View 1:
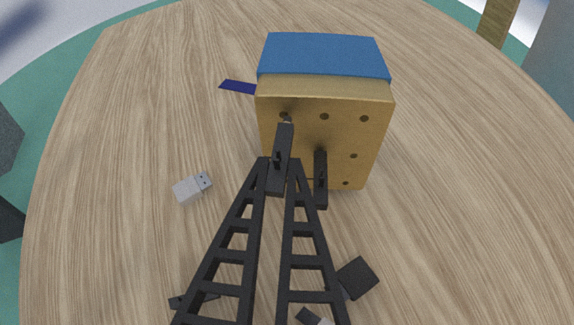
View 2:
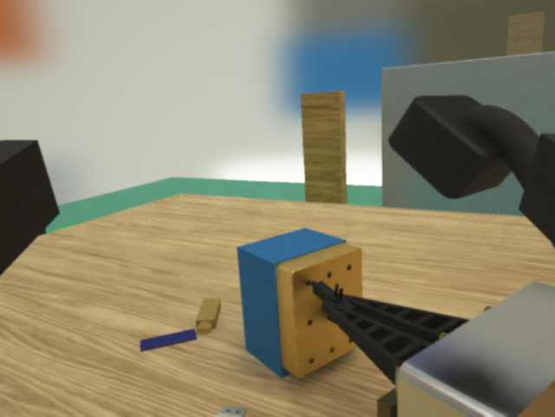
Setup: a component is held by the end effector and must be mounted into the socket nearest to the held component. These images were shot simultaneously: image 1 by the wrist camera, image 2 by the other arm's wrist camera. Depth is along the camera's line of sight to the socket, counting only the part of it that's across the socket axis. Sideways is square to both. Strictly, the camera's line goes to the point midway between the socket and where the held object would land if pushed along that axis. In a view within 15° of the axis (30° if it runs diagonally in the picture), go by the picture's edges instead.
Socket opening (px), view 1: (283, 115)
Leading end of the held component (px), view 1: (287, 118)
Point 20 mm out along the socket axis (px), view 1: (279, 149)
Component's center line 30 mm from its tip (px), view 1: (276, 180)
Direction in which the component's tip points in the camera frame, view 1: [0.14, -0.89, 0.43]
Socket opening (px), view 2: (308, 283)
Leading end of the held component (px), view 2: (312, 283)
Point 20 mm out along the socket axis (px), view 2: (329, 293)
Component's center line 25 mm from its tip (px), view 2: (337, 303)
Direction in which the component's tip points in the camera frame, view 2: [-0.52, -0.34, 0.78]
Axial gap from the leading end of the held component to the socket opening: 2.0 mm
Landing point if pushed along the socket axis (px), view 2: (310, 282)
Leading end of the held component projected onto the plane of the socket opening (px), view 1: (288, 115)
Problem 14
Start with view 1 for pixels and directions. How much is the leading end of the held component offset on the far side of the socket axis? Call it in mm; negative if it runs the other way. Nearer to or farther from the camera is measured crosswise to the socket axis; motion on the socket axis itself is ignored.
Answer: -0.2
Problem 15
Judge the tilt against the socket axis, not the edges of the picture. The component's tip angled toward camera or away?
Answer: toward
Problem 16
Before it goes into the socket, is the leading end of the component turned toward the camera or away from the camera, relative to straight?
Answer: toward
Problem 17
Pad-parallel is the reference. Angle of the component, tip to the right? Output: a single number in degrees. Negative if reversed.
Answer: 5
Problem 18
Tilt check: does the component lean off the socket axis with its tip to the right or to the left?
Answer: Right
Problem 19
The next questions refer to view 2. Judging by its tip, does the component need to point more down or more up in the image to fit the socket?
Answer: down
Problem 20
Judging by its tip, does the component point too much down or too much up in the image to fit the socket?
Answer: up
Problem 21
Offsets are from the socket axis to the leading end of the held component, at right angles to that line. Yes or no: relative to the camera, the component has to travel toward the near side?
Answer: Yes
